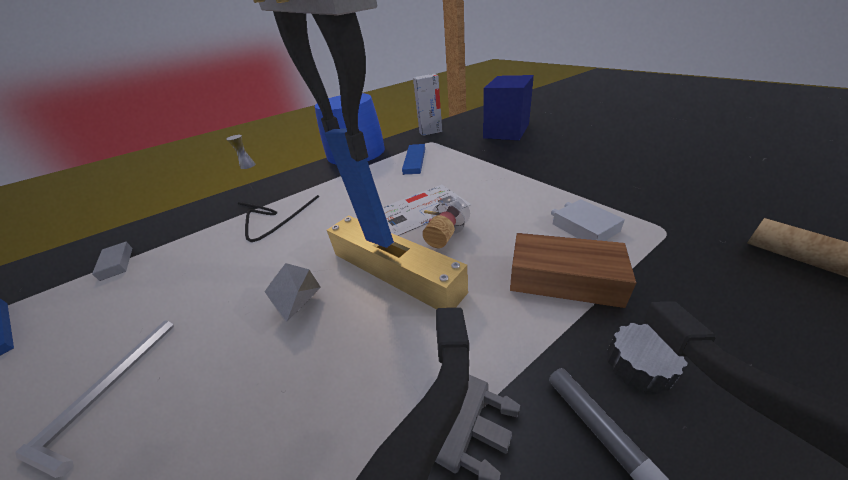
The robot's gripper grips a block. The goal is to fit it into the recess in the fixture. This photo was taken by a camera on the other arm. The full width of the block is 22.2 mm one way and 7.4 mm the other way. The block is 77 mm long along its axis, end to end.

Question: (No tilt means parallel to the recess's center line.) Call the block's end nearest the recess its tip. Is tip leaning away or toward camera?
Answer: toward

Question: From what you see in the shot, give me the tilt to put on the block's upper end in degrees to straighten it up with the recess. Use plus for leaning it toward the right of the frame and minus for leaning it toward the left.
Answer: 5°

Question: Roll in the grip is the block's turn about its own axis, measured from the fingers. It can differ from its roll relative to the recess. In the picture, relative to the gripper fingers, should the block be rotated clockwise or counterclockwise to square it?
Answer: It should be rotated clockwise.

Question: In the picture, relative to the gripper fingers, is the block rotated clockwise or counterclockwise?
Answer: It's rotated counterclockwise.

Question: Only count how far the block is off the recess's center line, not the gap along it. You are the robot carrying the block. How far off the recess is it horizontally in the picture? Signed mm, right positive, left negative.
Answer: -6.8 mm

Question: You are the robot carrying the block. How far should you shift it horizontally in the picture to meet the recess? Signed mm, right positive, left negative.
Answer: +6.8 mm

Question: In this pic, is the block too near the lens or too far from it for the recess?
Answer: Too near
